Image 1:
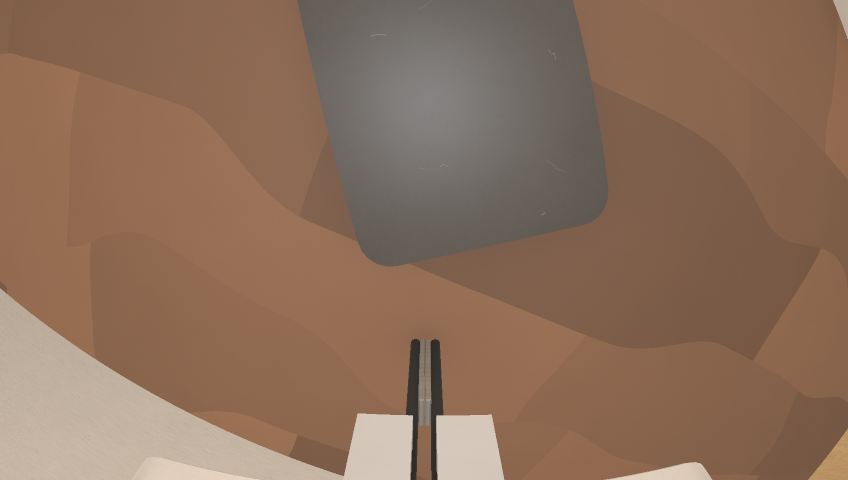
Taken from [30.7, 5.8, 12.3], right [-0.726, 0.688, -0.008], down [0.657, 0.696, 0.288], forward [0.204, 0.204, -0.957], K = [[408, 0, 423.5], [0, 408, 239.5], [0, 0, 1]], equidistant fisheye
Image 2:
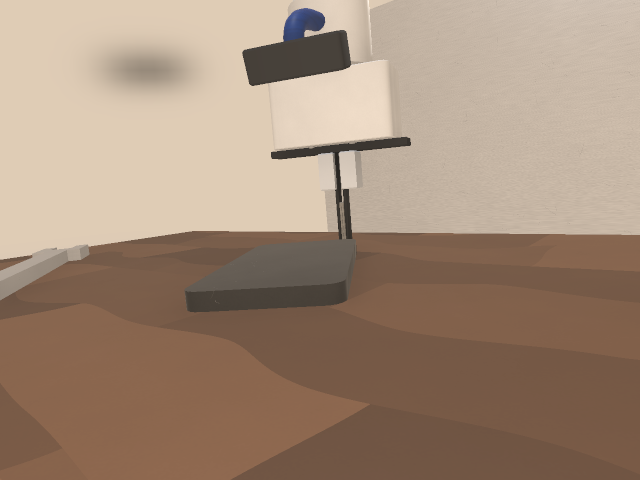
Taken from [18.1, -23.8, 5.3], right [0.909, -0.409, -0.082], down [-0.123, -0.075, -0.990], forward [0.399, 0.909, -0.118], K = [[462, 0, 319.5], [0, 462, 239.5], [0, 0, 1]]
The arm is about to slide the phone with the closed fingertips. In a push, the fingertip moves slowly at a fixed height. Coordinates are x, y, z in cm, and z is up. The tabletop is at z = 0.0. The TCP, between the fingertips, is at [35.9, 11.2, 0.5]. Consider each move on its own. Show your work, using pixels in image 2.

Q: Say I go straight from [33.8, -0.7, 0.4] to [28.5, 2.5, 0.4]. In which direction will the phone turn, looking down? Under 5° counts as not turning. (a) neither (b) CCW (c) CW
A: Center of mass: [290, 266]
Path: [407, 259] to [305, 265]
Looking along the push, its line passes 0.1 cm right of the center of mass.
That leaves almost no lever to turn it.
Answer: a

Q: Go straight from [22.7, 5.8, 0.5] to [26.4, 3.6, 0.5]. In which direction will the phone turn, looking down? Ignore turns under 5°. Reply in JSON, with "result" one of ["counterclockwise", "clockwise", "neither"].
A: Center of mass: [290, 266]
Path: [201, 271] to [268, 267]
The line of the push goes through the center of mass.
That leaves almost no lever to turn it.
Answer: {"result": "neither"}

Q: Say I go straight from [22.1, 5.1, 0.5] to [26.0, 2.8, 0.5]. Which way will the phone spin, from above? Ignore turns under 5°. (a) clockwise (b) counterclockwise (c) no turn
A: Center of mass: [290, 266]
Path: [193, 274] to [265, 269]
Looking along the push, its line passes 0.9 cm right of the center of mass.
Pushing on the right turns it counterclockwise.
Answer: b

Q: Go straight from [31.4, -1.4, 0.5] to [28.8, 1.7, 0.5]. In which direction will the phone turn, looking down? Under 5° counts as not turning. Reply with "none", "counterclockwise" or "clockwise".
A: Center of mass: [290, 266]
Path: [379, 266] to [315, 266]
Looking along the push, its line passes 0.2 cm right of the center of mass.
That leaves almost no lever to turn it.
Answer: none

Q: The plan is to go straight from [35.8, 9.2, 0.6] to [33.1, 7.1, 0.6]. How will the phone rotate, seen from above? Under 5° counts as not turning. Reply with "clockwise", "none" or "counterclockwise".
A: Center of mass: [290, 266]
Path: [356, 240] to [338, 247]
The line of the push goes through the center of mass.
That leaves almost no lever to turn it.
Answer: none
